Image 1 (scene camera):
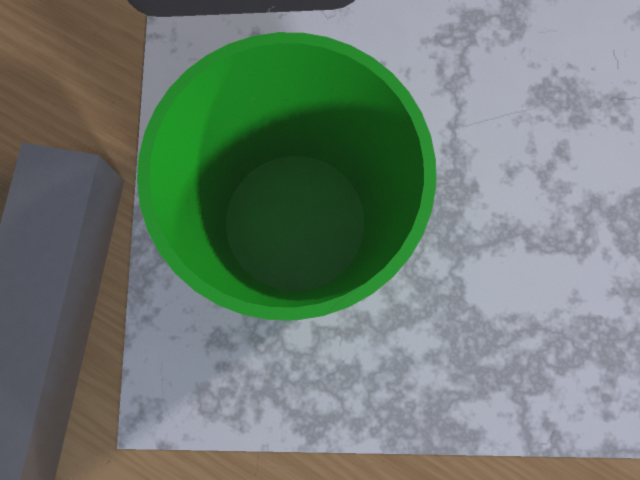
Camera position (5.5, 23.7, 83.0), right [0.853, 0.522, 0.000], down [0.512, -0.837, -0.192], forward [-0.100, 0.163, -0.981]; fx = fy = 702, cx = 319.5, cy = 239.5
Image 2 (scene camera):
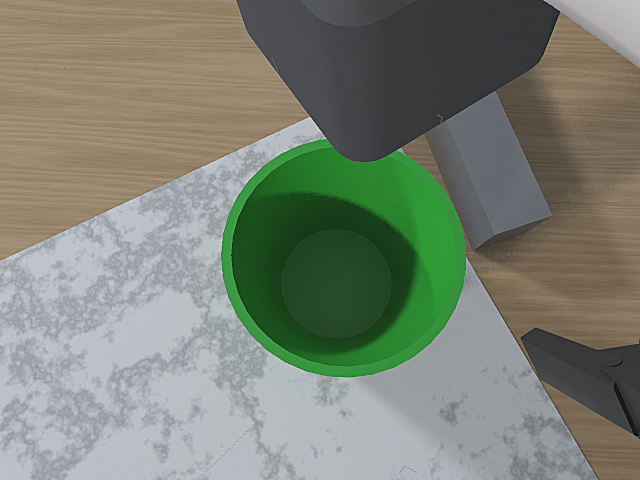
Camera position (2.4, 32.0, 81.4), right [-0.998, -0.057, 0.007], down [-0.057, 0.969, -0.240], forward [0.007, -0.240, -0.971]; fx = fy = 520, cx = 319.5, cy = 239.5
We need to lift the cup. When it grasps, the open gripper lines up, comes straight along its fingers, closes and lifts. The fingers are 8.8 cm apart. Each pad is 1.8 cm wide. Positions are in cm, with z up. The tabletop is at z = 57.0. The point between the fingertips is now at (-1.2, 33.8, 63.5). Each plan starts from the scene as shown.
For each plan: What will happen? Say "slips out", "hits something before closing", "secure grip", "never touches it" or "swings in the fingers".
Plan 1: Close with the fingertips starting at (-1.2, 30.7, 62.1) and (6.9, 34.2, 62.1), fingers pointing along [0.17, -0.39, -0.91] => hits something before closing
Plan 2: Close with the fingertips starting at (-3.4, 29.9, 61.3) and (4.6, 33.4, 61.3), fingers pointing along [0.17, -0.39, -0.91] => slips out
